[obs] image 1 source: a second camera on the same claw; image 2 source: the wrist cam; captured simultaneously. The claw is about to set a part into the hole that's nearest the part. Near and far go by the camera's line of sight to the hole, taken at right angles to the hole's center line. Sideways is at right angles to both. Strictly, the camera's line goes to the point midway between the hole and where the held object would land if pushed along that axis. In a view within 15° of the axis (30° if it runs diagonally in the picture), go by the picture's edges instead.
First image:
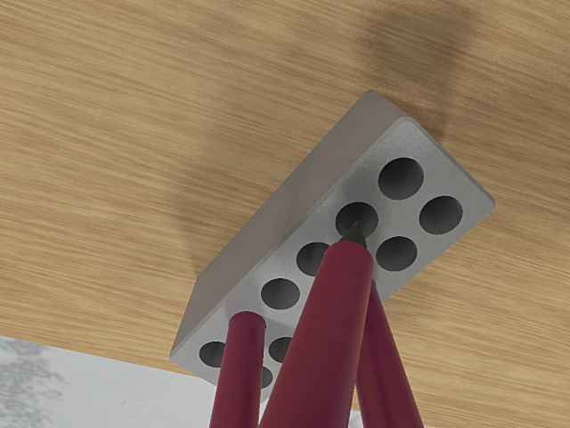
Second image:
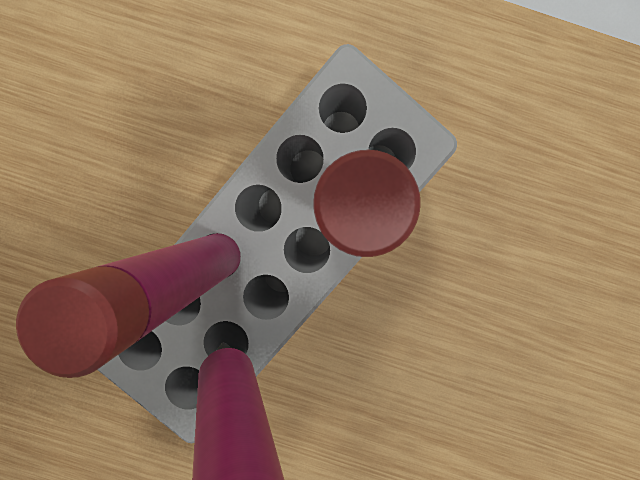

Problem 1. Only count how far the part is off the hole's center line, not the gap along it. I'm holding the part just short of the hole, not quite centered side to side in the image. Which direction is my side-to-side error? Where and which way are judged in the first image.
Rightward.
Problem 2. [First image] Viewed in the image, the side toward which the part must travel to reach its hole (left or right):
Left
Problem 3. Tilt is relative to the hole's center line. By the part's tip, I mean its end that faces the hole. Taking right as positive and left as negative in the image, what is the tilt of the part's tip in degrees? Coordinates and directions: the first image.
15.6°
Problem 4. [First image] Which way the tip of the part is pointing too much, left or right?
It points too much to the right.
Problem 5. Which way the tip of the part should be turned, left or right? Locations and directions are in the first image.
It should be turned to the left.
